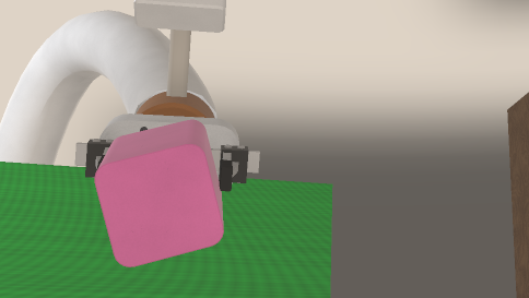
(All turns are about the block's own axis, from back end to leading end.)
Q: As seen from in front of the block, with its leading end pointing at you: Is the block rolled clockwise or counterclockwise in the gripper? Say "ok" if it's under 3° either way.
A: counterclockwise
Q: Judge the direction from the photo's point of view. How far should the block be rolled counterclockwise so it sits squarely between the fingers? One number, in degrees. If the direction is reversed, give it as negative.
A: -17
